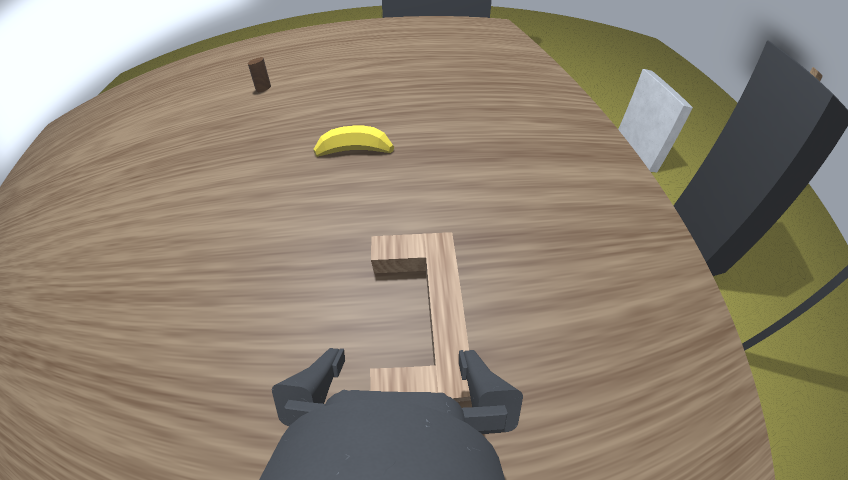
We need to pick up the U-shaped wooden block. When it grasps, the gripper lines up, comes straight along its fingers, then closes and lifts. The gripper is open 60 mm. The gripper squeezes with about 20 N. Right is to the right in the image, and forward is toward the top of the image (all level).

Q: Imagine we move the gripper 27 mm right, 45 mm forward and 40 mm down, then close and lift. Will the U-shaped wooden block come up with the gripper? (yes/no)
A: yes

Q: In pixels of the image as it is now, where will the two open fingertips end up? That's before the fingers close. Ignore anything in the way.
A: (402, 310) and (488, 309)

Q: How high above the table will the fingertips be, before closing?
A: 12 mm
